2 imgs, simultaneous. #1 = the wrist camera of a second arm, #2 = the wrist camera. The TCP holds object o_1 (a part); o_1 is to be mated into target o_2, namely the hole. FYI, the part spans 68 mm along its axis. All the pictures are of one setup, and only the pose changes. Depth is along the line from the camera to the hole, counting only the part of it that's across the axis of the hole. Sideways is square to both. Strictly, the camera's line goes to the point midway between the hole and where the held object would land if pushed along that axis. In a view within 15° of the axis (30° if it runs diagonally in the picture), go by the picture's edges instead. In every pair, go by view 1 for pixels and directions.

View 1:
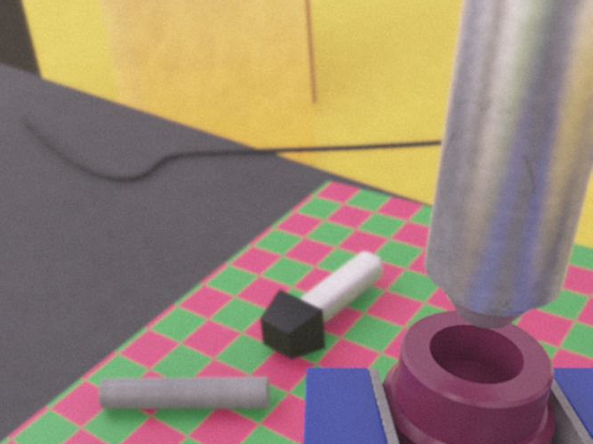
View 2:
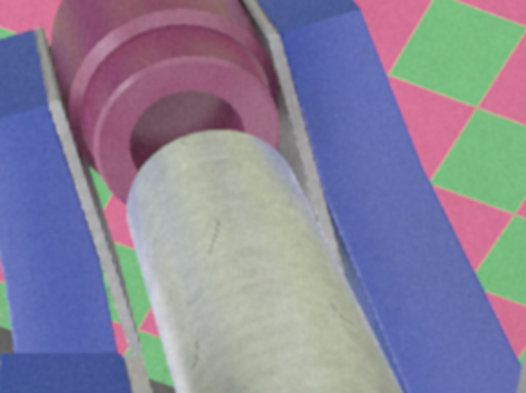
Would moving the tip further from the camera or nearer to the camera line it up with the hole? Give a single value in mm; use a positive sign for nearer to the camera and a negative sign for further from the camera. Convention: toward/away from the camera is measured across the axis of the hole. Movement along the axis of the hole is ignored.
0
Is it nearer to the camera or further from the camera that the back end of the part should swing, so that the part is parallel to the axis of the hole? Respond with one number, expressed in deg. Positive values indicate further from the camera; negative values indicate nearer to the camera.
0
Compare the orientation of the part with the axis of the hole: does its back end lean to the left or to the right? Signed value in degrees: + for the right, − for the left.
0
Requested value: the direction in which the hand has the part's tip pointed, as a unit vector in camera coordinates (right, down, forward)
[0.00, 0.87, 0.49]

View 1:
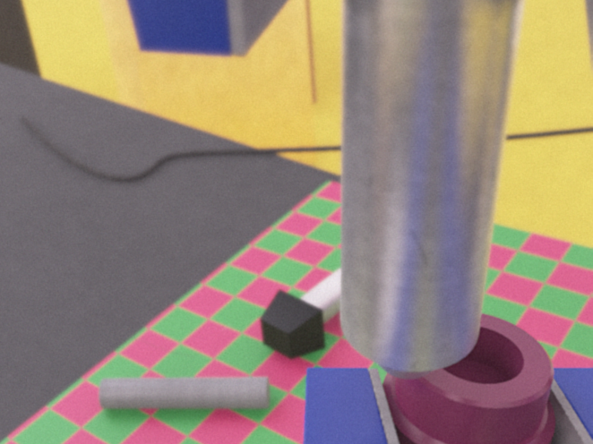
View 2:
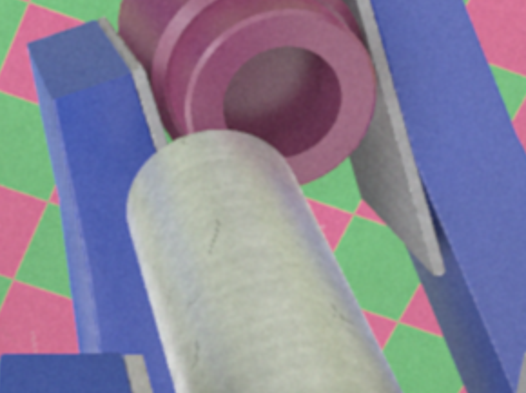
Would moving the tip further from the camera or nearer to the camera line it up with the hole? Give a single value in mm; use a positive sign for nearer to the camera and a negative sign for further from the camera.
-6
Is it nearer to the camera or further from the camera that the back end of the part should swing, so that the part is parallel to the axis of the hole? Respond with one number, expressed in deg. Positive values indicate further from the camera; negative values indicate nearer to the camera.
6
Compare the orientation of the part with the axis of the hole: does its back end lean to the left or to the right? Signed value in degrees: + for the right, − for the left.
-3
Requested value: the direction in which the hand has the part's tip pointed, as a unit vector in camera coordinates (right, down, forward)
[0.07, 0.83, 0.56]
